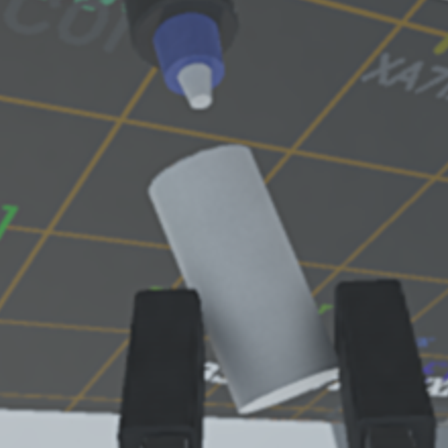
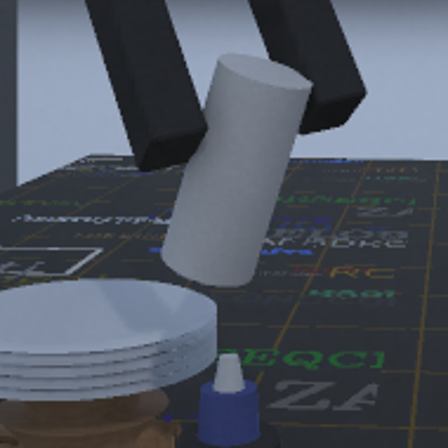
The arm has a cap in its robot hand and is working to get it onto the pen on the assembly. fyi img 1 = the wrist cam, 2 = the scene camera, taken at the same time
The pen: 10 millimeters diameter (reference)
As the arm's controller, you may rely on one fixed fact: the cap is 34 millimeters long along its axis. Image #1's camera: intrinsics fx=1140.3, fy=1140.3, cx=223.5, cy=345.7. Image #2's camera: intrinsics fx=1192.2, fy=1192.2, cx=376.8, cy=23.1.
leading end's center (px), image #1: (199, 170)
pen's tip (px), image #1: (200, 101)
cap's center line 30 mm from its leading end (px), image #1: (280, 365)
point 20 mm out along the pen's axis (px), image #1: (226, 212)
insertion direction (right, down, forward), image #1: [-0.19, -0.88, 0.44]
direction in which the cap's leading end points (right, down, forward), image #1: [-0.37, -0.91, 0.16]
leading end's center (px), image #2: (206, 265)
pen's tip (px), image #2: (229, 356)
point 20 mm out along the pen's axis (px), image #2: (229, 232)
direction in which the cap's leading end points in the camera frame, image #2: [-0.30, 0.94, 0.18]
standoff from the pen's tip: 14 mm
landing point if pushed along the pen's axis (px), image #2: (206, 353)
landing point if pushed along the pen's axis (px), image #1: (181, 91)
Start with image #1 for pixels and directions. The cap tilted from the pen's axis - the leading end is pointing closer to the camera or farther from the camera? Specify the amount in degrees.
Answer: closer, 17°
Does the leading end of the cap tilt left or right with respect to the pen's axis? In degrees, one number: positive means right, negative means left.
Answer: -10
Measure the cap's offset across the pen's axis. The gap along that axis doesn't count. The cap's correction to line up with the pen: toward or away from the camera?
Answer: Away
